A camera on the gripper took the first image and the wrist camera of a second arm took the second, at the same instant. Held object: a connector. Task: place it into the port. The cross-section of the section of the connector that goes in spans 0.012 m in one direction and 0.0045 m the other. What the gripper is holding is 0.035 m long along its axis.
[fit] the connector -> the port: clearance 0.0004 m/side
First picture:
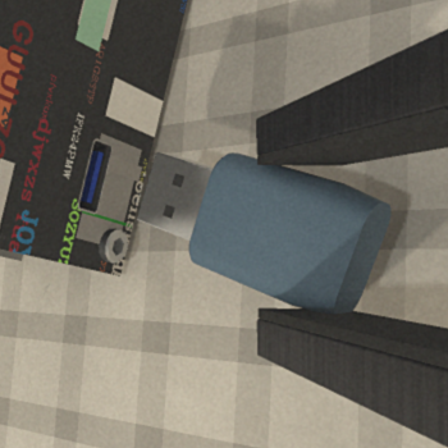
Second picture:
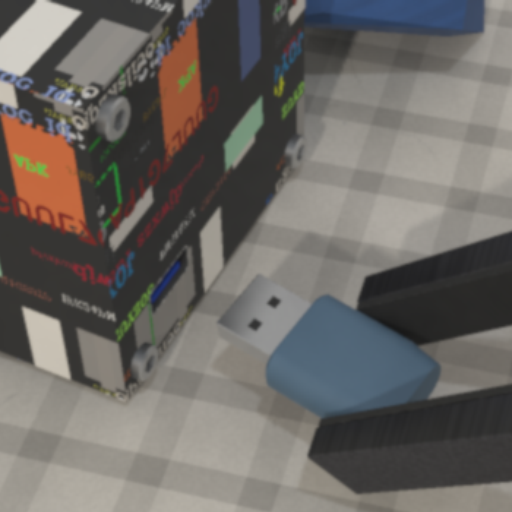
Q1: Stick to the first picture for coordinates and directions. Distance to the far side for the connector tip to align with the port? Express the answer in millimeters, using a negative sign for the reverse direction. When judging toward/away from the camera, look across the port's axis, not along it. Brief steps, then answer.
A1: The first picture: tip at [153, 186], port at [95, 176]
The second picture: tip at [238, 304], port at [169, 280]
Let g be the gap along the axis, d the offset away from the first picture's camera, and s the offset downward in the first picture
s ≈ 0.3 mm
In the first picture it looks 9.8 mm out along the axis: 0.77 g + 0.64 d = 9.8
In the second picture it looks -0.2 mm across the axis (down is positive): 0.5 d + 0.87 s = -0.2
Solving: g = 13.5 mm, d = -0.9 mm
Answer: 0.9
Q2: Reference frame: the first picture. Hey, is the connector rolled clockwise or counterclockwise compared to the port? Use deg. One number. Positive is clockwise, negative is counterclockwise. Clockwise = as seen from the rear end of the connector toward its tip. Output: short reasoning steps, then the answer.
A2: Across its tip, its midline runs from [143, 219] to [163, 152]
Matched to the port, that would run from [140, 219] to [166, 153]
So it's rolled about 10° counterclockwise
Answer: -10
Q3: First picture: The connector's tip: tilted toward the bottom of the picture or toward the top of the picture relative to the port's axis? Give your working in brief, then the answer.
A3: Tip at [153, 186]
30 mm back along its center line: [326, 248]
If it were straight, that would be at [334, 211]
The difference has a component of 38.1 px toward the bottom of the picture
At about 7.19 px/mm, that's 38.1 / 7.19 = 5.3 mm
Its rear end leans asin(5.3 / 30) = 10° that way, so its tip points toward the top of the picture
Answer: Up
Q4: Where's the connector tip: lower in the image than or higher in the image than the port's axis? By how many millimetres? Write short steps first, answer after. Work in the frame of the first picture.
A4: Tip at [153, 186], port at [95, 176]
Gap along the axis ≈ 13.6 mm
Pushed straight in, it lands at [91, 178]
Its miss has a component of 1.8 px toward the bottom of the picture
Scale that way ≈ 5.44 px/mm
Offset = 1.8 / 5.44 = 0.3 mm
Answer: Lower, 0.3 mm
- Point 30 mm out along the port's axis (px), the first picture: [247, 197]
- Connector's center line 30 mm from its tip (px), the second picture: [386, 391]
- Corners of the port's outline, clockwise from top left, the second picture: [186, 245], [188, 266], [152, 315], [149, 295]
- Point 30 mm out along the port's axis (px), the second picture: [327, 339]
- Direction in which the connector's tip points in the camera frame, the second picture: [-0.81, -0.49, 0.32]
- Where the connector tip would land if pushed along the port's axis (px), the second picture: [167, 278]
